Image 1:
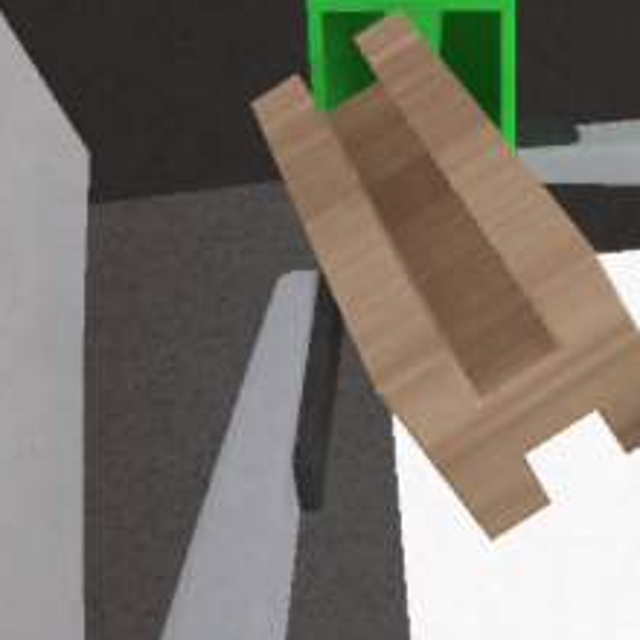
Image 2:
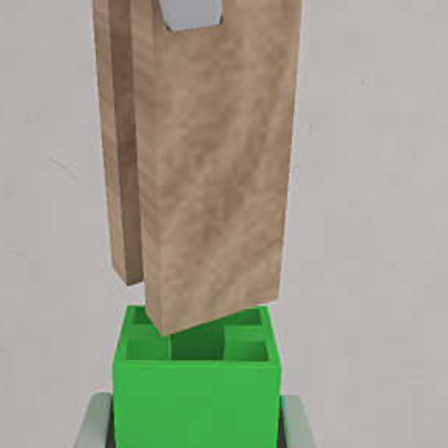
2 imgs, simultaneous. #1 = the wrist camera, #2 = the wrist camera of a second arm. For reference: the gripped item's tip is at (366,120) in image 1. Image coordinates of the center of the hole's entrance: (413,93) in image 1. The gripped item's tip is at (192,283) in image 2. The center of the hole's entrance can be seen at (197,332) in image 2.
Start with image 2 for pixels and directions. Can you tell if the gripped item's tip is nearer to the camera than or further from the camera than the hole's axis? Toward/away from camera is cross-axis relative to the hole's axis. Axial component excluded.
Further
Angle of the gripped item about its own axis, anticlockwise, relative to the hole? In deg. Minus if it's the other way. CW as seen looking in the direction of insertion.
+27
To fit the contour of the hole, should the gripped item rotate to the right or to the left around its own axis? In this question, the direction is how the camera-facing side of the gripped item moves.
Left
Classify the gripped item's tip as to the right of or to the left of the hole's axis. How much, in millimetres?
1 mm left
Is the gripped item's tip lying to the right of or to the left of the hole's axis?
Left
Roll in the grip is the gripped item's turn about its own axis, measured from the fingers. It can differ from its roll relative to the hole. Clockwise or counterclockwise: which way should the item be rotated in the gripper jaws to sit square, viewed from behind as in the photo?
Clockwise
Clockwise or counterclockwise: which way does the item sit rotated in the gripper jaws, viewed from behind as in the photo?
Counterclockwise
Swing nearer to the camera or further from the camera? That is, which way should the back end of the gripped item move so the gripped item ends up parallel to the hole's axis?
Further
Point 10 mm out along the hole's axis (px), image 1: (409,119)
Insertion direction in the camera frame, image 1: [-0.02, -0.50, 0.87]
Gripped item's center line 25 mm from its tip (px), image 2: (192,175)
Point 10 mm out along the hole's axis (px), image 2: (197,284)
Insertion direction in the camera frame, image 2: [-0.01, 0.87, 0.49]
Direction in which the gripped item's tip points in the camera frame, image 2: [0.00, 0.67, 0.74]
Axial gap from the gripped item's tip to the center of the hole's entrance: 8 mm
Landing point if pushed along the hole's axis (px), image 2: (192,319)
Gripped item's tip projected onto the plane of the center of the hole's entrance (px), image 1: (371,100)
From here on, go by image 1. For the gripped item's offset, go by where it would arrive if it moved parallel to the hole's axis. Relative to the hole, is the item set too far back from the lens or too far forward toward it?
Too far back from the lens, 2 mm.
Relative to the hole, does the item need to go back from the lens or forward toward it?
Forward toward the lens, 2 mm.
